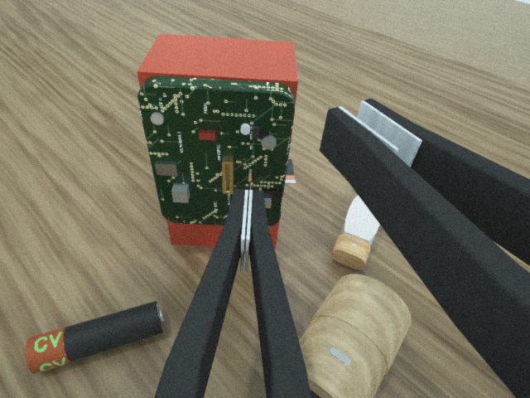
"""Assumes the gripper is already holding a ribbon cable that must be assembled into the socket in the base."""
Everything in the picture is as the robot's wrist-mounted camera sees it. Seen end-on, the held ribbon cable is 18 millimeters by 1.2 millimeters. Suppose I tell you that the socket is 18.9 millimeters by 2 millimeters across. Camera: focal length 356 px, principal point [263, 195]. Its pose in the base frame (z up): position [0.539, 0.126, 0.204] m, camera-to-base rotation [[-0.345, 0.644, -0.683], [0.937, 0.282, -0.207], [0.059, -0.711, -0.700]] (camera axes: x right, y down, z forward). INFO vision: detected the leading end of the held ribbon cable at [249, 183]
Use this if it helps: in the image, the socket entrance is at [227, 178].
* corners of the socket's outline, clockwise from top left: [225, 164], [229, 164], [229, 191], [226, 191]
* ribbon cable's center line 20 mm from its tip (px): [248, 208]
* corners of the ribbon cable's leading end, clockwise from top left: [249, 169], [251, 169], [250, 196], [248, 196]
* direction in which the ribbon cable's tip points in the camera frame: [0.01, -0.63, 0.77]
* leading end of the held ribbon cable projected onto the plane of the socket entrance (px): [250, 180]
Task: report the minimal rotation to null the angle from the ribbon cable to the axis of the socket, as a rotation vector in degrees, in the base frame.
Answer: [-2, 5, 0]
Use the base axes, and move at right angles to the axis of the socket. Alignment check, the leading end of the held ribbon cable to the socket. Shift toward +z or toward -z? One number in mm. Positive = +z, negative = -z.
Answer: 0.4
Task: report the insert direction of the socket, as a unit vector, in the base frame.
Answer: [-0.94, -0.34, 0.00]
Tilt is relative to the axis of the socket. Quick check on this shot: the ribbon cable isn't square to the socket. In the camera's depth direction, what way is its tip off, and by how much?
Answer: Away from the camera, 5°
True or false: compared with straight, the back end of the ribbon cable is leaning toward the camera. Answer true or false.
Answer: true
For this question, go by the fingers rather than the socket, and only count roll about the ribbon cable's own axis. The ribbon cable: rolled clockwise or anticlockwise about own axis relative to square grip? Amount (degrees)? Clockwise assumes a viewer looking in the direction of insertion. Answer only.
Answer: 0 degrees
